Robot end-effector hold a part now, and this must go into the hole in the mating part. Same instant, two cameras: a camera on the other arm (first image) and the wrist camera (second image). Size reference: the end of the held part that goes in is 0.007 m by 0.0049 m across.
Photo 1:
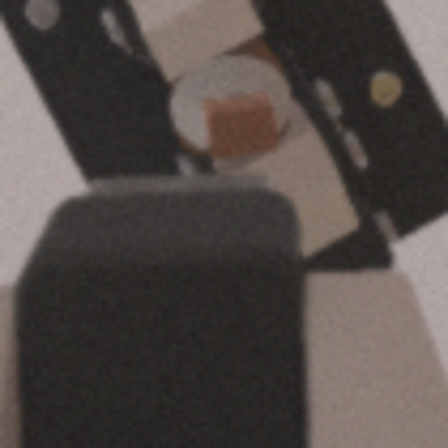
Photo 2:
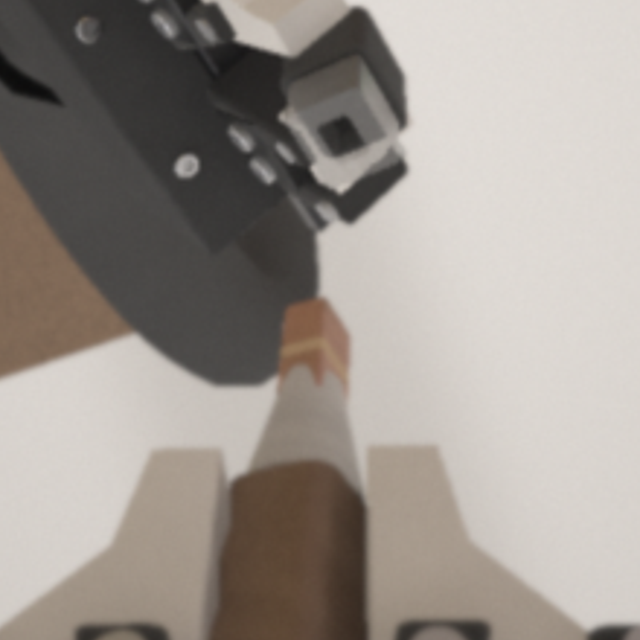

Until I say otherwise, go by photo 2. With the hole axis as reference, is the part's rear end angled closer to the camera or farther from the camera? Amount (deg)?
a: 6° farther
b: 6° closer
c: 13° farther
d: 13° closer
a
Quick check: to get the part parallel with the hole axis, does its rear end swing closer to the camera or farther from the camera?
closer
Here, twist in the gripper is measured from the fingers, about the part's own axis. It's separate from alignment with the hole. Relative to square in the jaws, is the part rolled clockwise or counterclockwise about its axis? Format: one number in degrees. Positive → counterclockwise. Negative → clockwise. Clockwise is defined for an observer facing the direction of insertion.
+22
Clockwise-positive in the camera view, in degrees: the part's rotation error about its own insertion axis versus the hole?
4°
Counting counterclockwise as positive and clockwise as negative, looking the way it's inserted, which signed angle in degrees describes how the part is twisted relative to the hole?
-4°
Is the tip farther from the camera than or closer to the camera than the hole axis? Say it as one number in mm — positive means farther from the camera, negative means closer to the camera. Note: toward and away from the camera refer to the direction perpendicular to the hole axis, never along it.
-3
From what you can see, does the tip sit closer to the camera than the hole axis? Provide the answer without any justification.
yes
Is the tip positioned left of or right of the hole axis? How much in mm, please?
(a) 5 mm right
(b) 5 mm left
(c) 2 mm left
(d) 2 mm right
c
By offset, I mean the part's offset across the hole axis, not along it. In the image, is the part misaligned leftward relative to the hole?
Yes
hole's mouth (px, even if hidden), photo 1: (184, 256)
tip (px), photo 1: (243, 132)
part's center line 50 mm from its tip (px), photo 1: (219, 76)
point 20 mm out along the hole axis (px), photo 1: (197, 186)
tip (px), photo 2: (319, 321)
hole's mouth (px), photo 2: (343, 140)
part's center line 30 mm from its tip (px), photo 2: (296, 596)
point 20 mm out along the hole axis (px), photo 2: (339, 226)
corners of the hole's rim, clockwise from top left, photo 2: (314, 127), (347, 113), (370, 152), (338, 165)
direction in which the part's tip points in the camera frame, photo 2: [0.04, -0.59, 0.81]
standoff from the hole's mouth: 41 mm
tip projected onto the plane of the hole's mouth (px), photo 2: (331, 120)
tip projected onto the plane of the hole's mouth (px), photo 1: (233, 253)
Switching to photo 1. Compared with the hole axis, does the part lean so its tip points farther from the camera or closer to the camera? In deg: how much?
closer, 5°
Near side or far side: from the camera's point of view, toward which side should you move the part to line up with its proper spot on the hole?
Far side
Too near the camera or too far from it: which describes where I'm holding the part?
Too near the camera.
